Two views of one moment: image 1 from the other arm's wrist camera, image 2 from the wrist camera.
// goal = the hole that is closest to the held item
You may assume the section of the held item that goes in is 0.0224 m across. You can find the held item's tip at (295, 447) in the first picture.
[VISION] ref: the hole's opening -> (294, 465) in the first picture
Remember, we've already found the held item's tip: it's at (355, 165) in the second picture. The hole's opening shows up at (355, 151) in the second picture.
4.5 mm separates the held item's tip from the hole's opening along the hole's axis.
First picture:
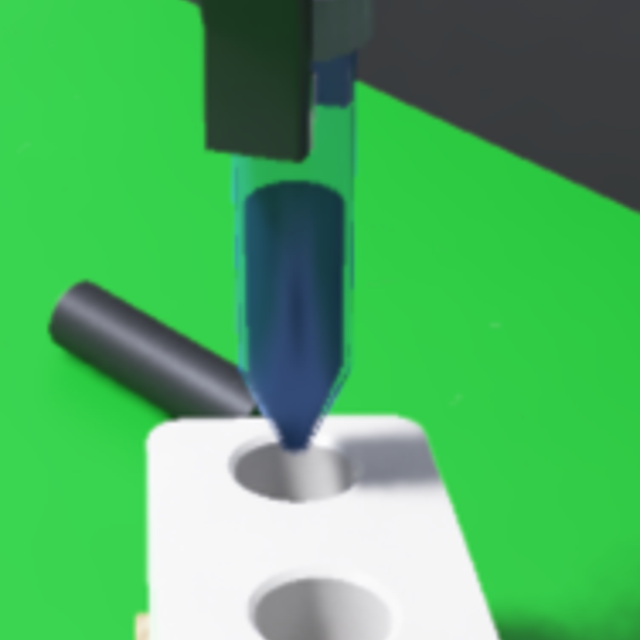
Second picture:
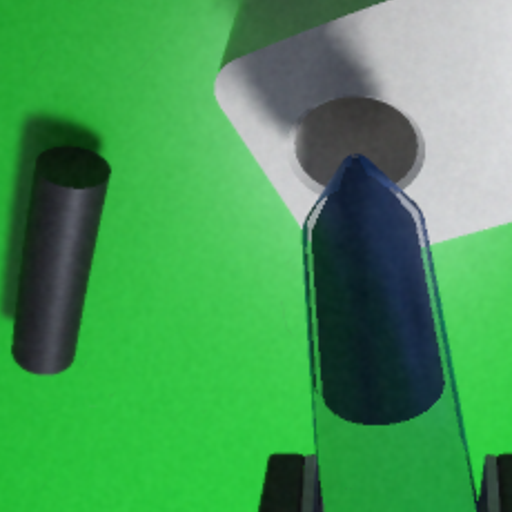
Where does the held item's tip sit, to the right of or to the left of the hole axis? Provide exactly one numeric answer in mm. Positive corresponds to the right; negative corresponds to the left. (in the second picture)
0
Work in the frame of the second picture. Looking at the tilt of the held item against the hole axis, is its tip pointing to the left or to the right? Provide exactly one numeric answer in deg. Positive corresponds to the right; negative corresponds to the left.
-6
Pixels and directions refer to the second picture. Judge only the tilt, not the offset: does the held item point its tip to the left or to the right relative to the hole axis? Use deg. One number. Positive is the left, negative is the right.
6
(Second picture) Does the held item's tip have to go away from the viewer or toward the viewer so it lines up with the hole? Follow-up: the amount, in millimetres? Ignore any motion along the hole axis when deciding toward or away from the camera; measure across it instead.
0 mm
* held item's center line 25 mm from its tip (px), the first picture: (294, 343)
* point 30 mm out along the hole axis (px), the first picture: (299, 334)
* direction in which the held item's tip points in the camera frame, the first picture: [0.02, 0.87, 0.50]
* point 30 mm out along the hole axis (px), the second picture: (349, 253)
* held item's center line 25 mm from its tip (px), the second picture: (366, 251)
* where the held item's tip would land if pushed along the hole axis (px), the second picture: (356, 151)
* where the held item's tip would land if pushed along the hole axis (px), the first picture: (294, 466)
